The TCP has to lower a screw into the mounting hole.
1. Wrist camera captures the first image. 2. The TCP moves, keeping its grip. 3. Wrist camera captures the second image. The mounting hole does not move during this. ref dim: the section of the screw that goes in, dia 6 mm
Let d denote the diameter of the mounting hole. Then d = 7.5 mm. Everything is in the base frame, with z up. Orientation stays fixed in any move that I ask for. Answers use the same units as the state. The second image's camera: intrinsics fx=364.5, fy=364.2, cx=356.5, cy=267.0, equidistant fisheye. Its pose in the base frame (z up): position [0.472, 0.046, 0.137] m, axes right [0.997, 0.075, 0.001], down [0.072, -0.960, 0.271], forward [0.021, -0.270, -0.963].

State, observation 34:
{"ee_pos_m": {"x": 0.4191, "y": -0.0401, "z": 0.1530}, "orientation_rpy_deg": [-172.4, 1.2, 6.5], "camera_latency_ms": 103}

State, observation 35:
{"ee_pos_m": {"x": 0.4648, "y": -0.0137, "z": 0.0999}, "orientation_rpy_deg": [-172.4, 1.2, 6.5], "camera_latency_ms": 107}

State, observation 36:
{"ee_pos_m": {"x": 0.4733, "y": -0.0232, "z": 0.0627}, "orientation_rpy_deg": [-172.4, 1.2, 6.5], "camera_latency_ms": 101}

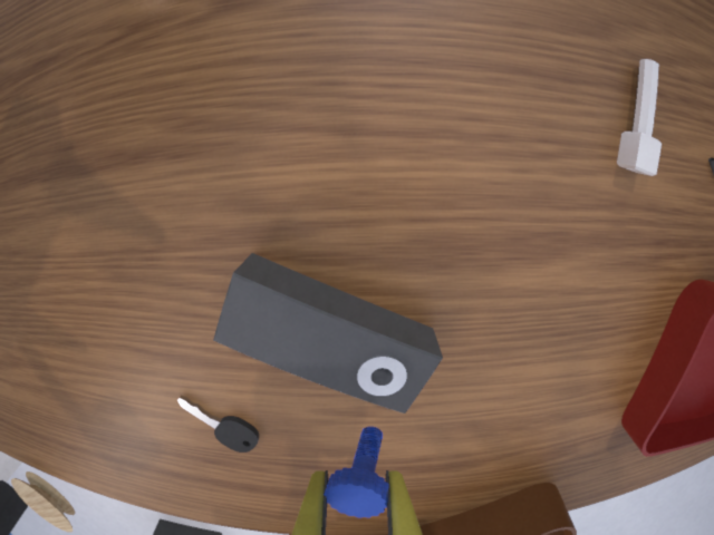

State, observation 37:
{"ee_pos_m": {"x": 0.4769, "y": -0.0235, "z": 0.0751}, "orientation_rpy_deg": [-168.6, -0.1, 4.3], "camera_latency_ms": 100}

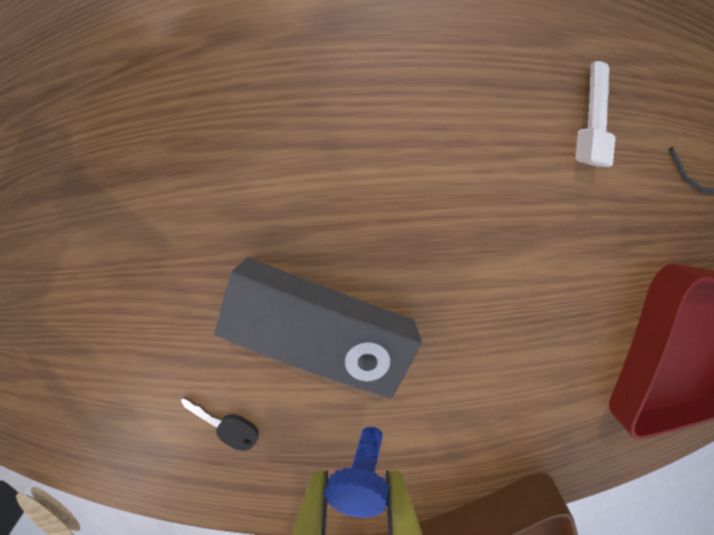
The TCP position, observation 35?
{"x": 0.4648, "y": -0.0137, "z": 0.0999}

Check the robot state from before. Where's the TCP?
{"x": 0.4769, "y": -0.0235, "z": 0.0751}
